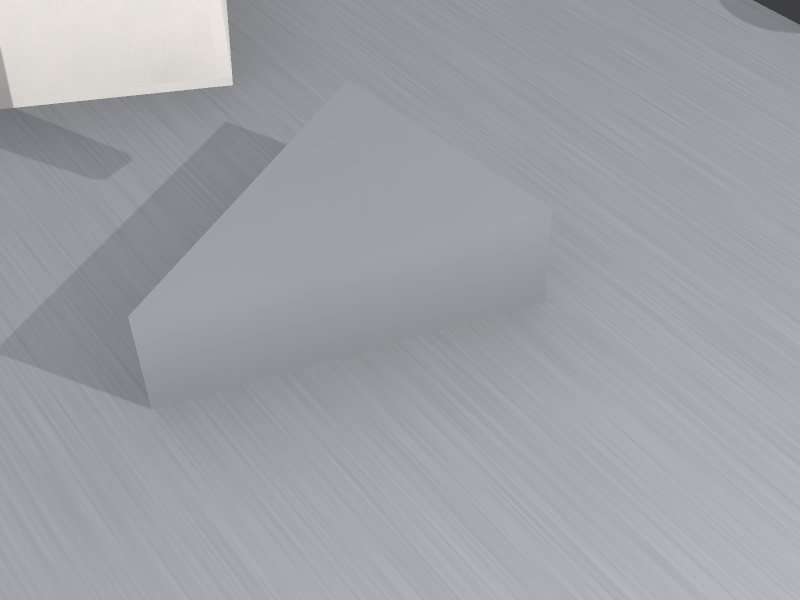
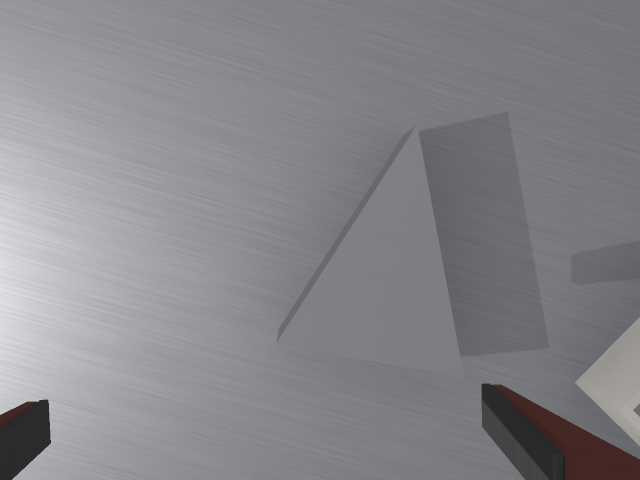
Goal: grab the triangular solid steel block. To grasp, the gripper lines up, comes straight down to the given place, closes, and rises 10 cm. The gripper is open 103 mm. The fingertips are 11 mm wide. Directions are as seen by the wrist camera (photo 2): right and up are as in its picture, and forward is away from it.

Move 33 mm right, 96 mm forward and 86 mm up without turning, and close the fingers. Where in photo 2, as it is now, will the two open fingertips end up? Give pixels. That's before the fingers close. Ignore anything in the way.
[242, 132] and [498, 126]

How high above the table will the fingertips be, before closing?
17 mm

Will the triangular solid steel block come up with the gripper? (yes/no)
no
